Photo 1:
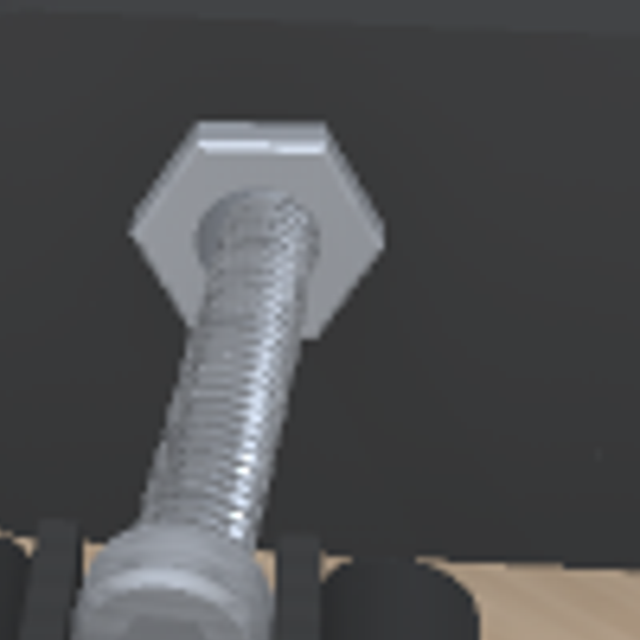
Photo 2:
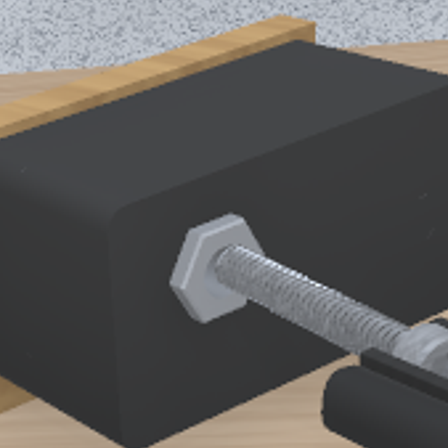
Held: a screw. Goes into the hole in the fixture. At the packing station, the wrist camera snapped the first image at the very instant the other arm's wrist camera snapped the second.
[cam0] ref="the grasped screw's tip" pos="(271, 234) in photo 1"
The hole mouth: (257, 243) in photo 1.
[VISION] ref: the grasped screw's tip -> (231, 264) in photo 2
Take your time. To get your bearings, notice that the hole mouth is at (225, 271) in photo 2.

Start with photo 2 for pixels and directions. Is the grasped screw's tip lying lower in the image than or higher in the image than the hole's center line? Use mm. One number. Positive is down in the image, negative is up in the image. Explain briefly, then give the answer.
Tip at (231, 264), hole at (225, 271)
Gap along the axis ≈ 0.4 mm
Pushed straight in, it lands at (229, 263)
Its miss has a component of 9.1 px up in the image
Scale that way ≈ 7.46 px/mm
Offset = 9.1 / 7.46 = 1.2 mm
=> -1.2
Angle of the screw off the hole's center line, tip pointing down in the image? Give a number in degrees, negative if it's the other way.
-3
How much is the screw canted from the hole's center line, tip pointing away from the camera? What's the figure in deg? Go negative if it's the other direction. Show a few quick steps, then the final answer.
Tip at (231, 264)
30 mm back along its center line: (378, 339)
If it were straight, that would be at (397, 332)
The difference has a component of 12.7 px towards the camera
At about 5.08 px/mm, that's 12.7 / 5.08 = 2.5 mm
Its tail end leans asin(2.5 / 30) = 5° that way, so its tip points away from the camera
=> 5
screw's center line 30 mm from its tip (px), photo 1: (200, 521)
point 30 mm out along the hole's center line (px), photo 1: (243, 536)
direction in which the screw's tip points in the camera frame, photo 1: [0.17, -0.36, 0.92]
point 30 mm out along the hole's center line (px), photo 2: (389, 340)
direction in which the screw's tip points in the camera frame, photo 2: [-0.46, -0.43, 0.78]
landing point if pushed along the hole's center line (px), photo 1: (271, 230)
